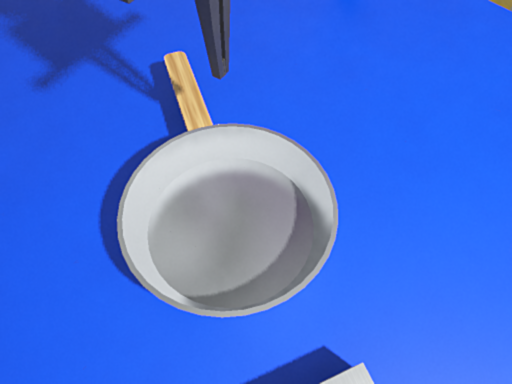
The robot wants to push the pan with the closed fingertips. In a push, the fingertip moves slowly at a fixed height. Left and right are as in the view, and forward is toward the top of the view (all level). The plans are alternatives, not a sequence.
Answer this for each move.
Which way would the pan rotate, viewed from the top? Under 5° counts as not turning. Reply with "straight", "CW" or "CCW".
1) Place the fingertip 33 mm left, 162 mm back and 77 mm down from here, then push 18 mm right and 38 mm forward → straight
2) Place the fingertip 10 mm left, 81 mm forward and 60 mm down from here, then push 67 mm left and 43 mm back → CCW
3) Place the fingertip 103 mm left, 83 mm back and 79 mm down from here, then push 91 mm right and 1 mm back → CCW
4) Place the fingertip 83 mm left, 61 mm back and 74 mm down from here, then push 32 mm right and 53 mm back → CCW
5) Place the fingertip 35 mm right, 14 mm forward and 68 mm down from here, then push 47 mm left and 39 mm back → CCW
